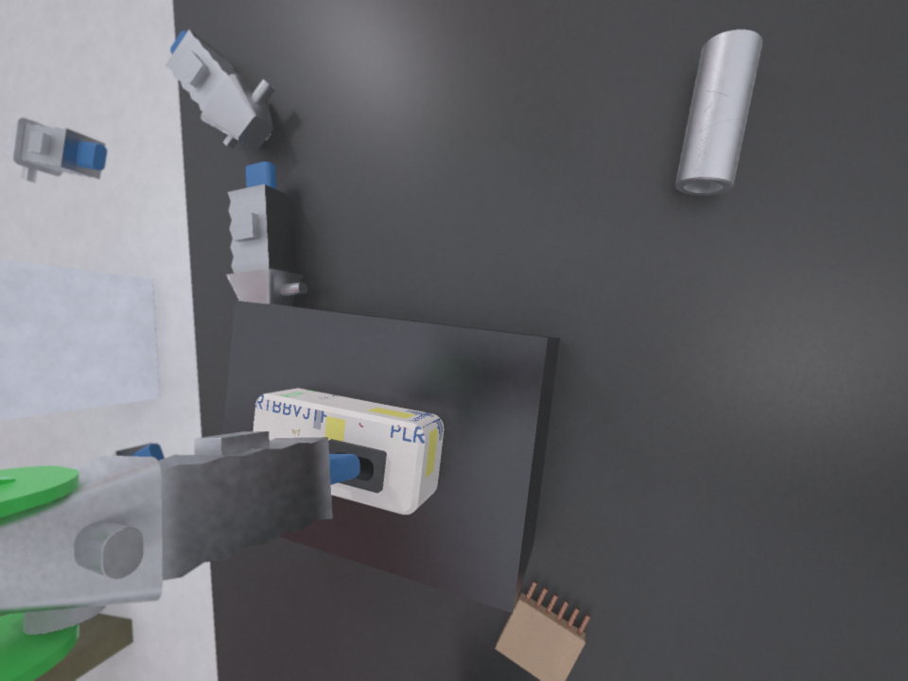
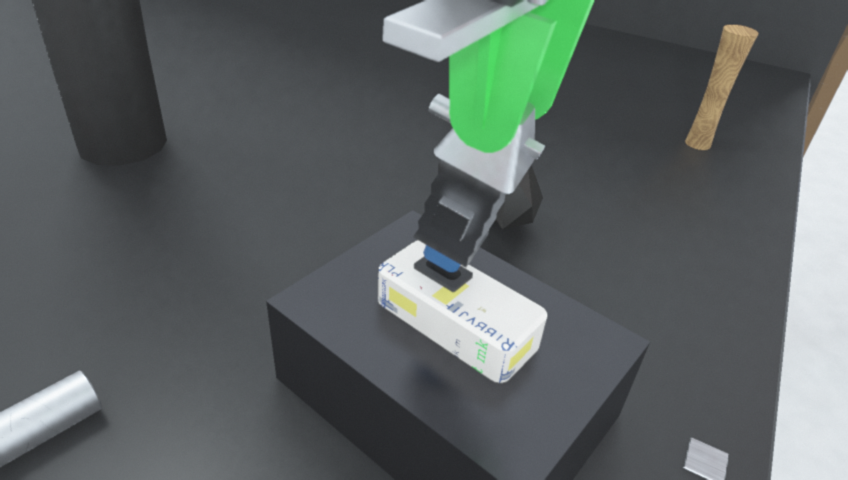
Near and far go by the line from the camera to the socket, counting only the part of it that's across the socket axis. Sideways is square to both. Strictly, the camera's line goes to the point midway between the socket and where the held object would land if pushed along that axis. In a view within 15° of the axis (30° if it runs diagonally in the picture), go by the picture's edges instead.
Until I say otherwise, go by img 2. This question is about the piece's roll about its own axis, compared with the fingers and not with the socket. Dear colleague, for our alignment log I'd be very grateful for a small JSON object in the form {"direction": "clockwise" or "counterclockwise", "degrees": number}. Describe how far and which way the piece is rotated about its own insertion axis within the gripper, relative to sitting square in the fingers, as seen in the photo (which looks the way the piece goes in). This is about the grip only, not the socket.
{"direction": "counterclockwise", "degrees": 7.6}
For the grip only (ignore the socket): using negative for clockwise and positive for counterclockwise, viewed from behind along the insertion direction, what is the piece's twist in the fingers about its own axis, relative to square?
7.6°
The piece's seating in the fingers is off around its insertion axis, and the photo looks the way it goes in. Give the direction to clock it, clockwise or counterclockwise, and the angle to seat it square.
clockwise, 7.6°
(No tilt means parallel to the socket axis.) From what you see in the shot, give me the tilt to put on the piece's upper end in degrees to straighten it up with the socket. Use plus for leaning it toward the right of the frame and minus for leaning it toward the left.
-11.3°
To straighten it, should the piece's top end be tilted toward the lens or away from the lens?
Away from the lens, 9.5 degrees.
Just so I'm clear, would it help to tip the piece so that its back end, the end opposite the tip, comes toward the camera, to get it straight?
No
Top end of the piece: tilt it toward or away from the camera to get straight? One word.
away
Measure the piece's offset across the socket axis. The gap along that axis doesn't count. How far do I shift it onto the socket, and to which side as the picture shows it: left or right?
1.3 mm to the right
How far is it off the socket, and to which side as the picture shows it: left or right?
1.3 mm to the left
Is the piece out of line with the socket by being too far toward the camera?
Yes
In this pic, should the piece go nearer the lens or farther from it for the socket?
Farther
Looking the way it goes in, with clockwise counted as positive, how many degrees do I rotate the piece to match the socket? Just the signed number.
+14.3
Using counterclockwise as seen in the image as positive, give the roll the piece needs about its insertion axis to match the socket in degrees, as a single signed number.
-14.3
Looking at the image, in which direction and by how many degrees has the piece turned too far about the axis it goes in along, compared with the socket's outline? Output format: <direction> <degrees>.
counterclockwise 14.3
